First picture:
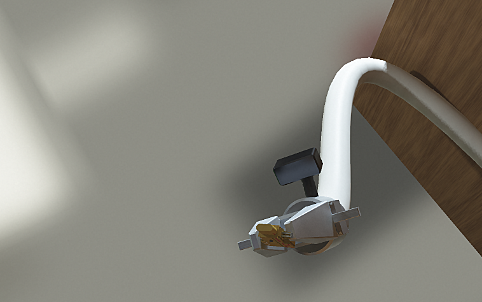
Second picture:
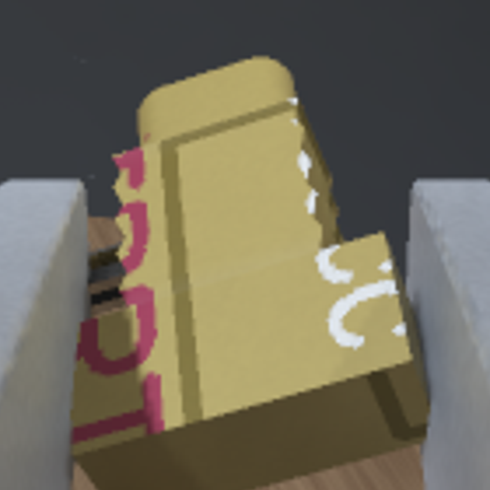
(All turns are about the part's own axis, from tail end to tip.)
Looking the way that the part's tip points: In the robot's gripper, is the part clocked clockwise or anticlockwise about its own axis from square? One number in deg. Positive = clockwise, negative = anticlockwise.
-18
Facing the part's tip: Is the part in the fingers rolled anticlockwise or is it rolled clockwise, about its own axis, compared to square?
Clockwise
